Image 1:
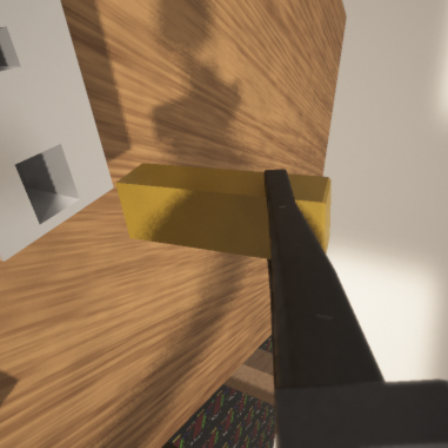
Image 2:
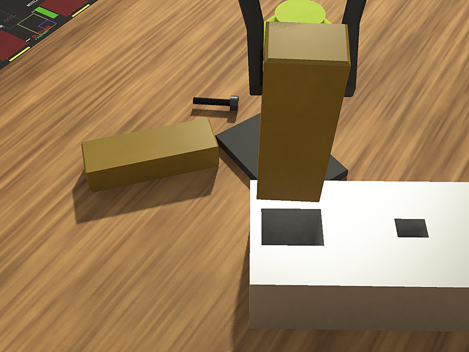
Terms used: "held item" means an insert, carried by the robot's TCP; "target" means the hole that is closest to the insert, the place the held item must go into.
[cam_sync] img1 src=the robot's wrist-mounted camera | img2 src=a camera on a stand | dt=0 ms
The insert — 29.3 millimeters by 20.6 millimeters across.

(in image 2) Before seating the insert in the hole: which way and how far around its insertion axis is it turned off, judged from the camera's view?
clockwise 2°

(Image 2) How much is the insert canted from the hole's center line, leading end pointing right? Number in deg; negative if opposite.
-1

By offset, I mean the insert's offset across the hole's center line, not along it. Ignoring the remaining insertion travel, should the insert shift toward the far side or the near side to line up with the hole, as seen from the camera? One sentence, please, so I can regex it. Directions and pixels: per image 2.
It should shift toward the far side.

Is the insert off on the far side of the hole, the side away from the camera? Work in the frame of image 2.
No

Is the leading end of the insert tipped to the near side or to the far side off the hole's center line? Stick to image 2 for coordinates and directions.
far side

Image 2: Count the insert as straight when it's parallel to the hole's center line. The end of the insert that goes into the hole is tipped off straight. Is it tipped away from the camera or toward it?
away

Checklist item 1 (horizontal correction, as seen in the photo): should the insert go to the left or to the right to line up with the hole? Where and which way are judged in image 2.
Right

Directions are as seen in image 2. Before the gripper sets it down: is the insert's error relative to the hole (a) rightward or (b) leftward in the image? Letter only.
b
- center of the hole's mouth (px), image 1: [50, 183]
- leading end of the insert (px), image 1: [134, 199]
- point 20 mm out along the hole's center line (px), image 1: [78, 189]
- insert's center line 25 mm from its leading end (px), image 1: [180, 204]
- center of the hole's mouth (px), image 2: [291, 226]
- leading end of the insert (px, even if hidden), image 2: [287, 183]
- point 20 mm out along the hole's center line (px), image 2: [294, 204]
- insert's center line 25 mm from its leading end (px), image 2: [291, 152]
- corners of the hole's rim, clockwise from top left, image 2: [261, 208], [320, 208], [324, 246], [261, 245]
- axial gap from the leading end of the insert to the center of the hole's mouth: 45.9 mm
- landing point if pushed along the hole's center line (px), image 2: [282, 238]
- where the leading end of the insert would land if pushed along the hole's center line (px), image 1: [66, 185]

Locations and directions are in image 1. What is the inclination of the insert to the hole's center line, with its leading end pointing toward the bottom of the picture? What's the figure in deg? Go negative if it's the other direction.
5

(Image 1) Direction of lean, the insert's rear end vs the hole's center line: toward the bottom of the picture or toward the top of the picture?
up
